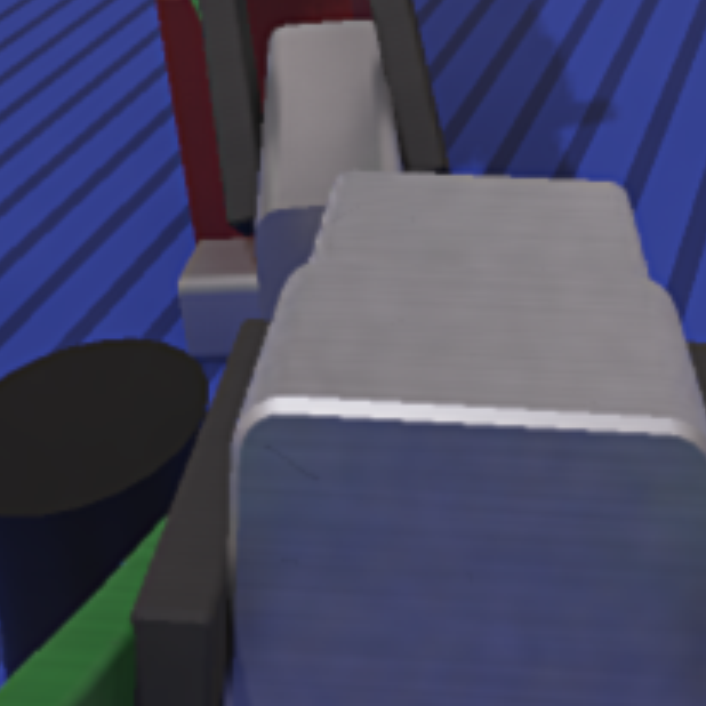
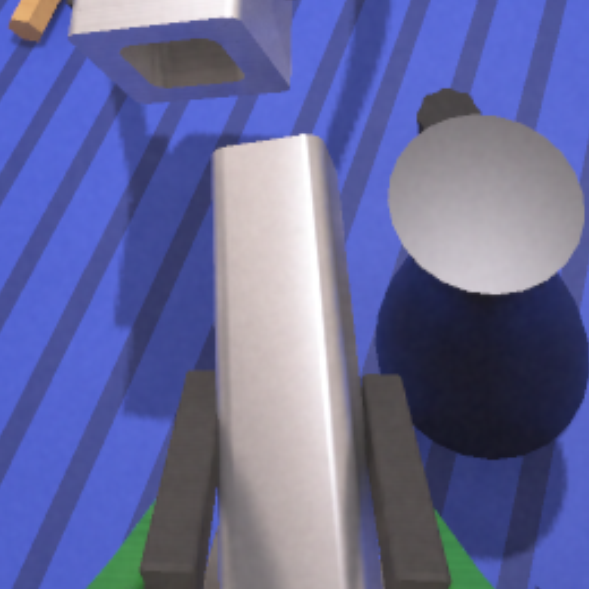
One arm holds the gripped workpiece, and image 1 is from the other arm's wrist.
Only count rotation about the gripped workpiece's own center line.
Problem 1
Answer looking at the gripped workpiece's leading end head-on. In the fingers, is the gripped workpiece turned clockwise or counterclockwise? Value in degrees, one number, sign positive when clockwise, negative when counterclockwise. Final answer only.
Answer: 12
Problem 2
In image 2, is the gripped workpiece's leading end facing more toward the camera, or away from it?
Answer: away
